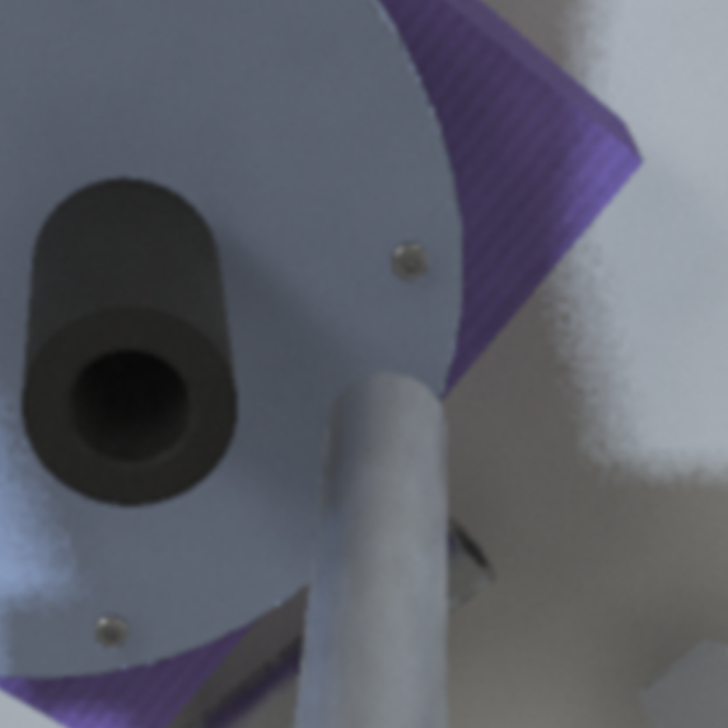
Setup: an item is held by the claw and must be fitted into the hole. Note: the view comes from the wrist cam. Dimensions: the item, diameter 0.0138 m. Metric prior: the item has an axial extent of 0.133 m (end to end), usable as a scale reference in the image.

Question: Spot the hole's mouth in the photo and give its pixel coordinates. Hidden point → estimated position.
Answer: [130, 409]
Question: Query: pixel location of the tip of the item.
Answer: [386, 428]
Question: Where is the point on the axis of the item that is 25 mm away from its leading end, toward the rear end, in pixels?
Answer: [381, 528]
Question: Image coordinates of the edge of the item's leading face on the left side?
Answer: [327, 434]
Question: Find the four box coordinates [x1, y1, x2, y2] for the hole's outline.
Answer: [69, 352, 191, 464]
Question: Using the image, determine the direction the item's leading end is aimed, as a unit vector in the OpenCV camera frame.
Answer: [0.06, -0.56, 0.83]
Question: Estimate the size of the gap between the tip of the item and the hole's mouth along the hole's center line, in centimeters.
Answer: 1.6
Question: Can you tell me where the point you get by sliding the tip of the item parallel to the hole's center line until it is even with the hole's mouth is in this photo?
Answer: [371, 372]
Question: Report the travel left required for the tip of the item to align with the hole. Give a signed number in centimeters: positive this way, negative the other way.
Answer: 3.0
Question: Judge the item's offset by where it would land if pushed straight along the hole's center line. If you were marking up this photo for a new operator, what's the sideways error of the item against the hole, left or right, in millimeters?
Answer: Right, 30 mm
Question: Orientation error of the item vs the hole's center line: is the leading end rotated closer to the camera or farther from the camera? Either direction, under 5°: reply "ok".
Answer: ok
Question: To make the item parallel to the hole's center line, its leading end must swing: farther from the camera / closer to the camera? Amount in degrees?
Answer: 1° closer
